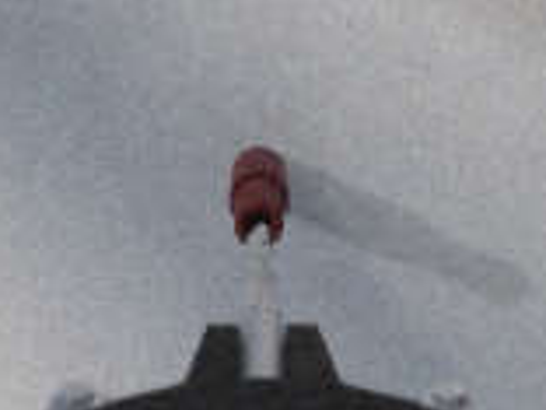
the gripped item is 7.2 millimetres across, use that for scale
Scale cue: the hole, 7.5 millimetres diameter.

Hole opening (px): (258, 225)
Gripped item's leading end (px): (261, 239)
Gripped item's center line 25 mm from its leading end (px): (262, 275)
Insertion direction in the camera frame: [0.00, -0.29, 0.96]
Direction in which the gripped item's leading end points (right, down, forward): [0.00, -0.29, 0.96]
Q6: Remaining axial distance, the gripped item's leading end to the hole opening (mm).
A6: Unclear at this size: about 7 to 29 mm. A closer look would settle it.
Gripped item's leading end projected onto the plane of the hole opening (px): (261, 227)
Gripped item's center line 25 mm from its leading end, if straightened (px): (262, 275)
